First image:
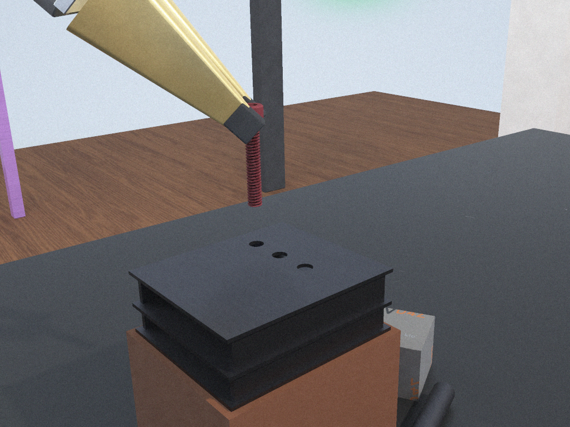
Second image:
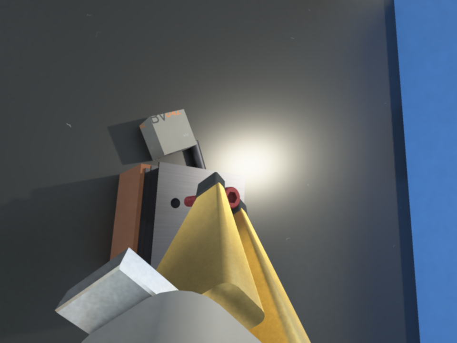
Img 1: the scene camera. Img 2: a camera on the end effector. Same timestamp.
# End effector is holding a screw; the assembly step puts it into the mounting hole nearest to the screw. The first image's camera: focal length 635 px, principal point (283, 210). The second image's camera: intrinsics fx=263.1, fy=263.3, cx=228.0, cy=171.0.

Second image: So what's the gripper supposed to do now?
It's lined up and straight, so guide it straight in.
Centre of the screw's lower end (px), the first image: (255, 204)
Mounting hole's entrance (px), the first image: (256, 243)
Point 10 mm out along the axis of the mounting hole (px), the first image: (255, 226)
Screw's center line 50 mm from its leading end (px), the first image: (251, 112)
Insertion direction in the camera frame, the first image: [0.02, 0.94, 0.35]
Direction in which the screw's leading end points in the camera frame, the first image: [0.02, 0.94, 0.35]
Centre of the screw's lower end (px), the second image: (188, 201)
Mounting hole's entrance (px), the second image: (175, 203)
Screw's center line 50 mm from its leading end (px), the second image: (228, 197)
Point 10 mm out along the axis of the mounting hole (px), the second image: (180, 202)
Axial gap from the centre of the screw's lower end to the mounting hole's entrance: 22.7 mm
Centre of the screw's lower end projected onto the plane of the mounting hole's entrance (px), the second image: (175, 202)
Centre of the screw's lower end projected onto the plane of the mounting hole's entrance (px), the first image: (256, 243)
